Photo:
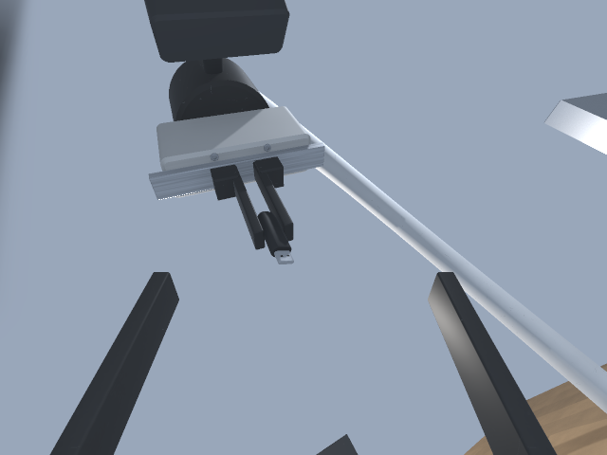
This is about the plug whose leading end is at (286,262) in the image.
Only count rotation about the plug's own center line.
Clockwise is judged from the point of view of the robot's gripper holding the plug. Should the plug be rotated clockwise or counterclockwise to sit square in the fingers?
clockwise
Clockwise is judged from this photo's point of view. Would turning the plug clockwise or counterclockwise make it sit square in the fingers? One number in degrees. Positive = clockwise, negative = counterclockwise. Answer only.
-20
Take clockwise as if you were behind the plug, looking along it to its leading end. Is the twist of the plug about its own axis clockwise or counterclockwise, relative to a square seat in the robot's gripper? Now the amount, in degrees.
counterclockwise, 20°
